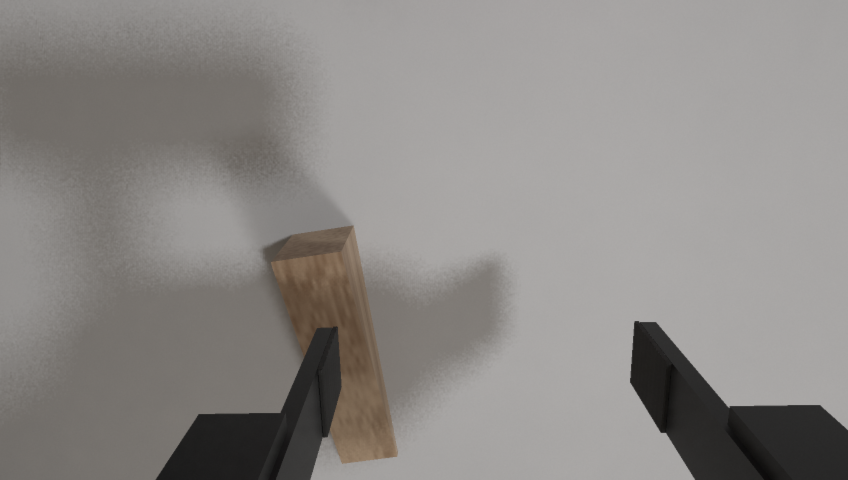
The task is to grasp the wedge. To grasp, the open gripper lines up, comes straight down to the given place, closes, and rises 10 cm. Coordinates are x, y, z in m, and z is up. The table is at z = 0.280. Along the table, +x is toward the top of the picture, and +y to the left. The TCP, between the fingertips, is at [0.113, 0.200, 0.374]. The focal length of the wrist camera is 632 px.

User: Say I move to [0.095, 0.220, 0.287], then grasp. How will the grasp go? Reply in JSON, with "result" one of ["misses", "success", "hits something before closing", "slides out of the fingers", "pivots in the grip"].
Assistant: {"result": "hits something before closing"}
